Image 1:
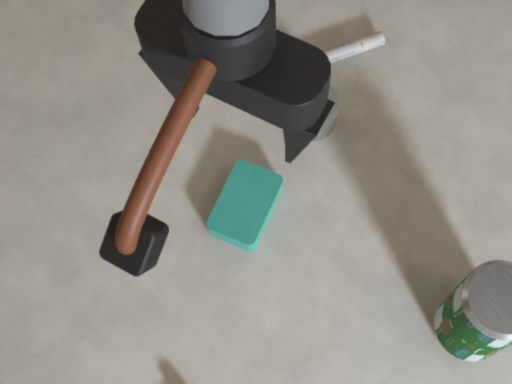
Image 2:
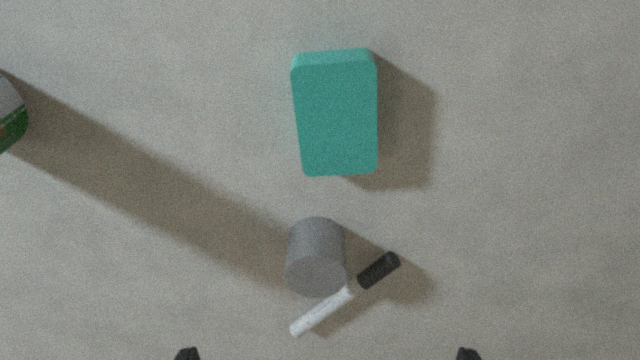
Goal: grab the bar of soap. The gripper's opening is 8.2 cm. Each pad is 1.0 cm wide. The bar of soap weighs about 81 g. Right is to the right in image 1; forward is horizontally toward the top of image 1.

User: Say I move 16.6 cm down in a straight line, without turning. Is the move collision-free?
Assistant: Yes.
